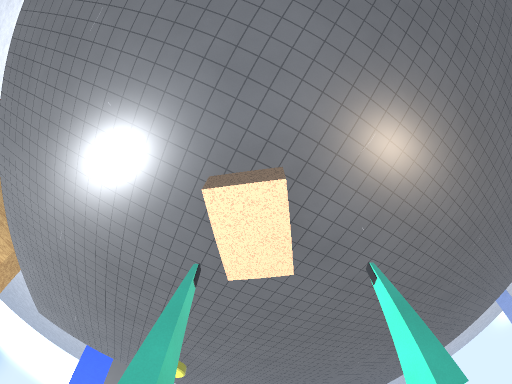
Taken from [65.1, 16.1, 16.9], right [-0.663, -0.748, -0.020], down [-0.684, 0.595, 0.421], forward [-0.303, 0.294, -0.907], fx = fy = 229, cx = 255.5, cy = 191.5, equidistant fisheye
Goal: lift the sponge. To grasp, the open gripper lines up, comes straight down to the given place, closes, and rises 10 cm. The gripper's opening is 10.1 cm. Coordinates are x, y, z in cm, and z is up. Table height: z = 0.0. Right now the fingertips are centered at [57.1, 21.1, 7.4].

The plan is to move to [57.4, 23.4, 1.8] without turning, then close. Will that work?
Yes

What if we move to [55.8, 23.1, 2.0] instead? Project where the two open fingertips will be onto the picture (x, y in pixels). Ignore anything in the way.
[210, 242] and [330, 243]

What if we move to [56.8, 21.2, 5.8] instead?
[208, 253] and [358, 253]

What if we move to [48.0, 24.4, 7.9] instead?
[259, 346] and [371, 336]

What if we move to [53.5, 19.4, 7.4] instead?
[262, 286] and [404, 276]

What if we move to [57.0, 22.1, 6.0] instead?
[196, 259] and [348, 260]

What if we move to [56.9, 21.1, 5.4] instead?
[208, 248] and [358, 248]

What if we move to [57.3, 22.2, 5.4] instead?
[194, 252] and [341, 253]
